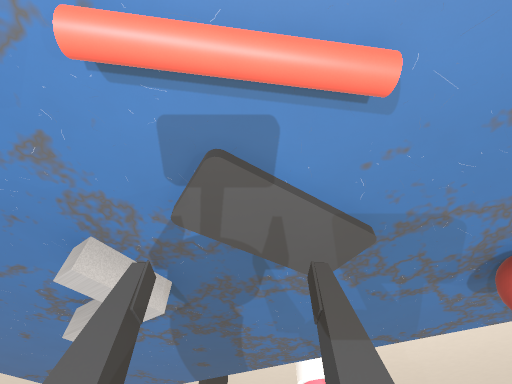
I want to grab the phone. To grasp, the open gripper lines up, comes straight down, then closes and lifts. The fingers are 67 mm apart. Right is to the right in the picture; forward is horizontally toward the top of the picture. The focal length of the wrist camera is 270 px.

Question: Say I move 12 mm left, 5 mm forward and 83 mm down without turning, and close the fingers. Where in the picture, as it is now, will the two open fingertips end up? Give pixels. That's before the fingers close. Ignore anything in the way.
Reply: (169, 153) and (272, 154)

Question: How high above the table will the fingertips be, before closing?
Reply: 8 mm

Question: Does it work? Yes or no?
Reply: No

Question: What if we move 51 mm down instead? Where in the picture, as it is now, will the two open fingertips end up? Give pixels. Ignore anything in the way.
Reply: (178, 191) and (295, 191)
